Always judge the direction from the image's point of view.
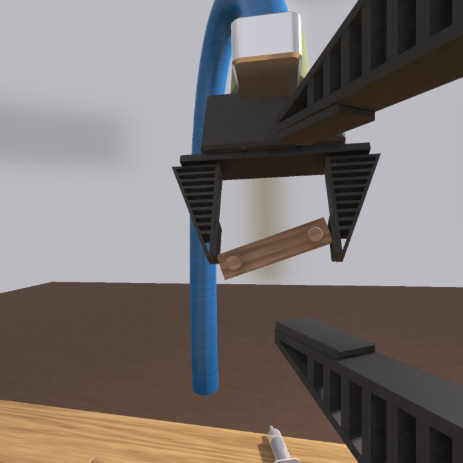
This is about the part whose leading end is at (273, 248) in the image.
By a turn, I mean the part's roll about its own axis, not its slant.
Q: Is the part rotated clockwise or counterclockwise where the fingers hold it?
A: counterclockwise
